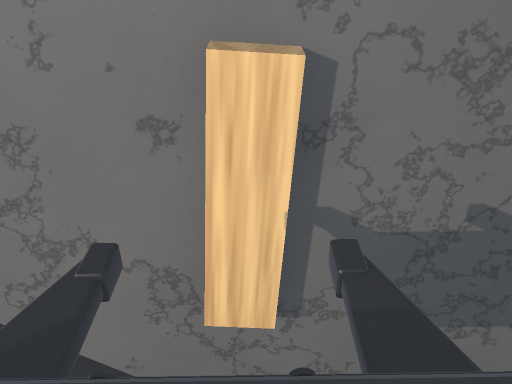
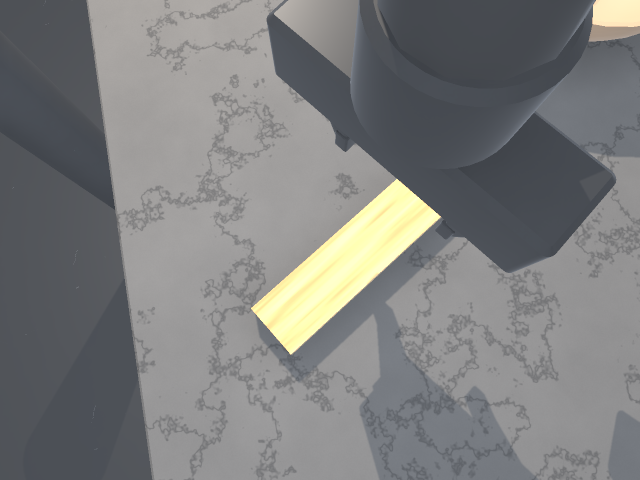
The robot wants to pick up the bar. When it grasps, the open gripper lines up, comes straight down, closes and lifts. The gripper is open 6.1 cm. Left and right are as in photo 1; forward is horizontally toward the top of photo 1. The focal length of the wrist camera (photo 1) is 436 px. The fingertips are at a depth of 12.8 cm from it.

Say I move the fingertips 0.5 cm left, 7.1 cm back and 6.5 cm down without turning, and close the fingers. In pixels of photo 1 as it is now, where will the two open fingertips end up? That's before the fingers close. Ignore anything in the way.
(167, 289) and (288, 287)

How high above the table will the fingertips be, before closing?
2.0 cm

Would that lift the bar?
No.

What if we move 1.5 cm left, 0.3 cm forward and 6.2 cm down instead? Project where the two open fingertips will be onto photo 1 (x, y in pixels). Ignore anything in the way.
(122, 158) and (269, 156)

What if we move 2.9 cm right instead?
(221, 255) and (429, 252)

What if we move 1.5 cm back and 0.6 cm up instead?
(123, 309) and (327, 305)

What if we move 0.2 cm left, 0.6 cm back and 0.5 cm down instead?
(123, 260) and (319, 257)

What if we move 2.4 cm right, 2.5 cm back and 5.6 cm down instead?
(220, 223) and (360, 220)

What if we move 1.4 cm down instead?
(133, 228) and (322, 225)

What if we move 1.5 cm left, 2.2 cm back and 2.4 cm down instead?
(107, 264) and (274, 261)

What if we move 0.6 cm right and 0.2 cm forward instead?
(142, 250) and (351, 246)
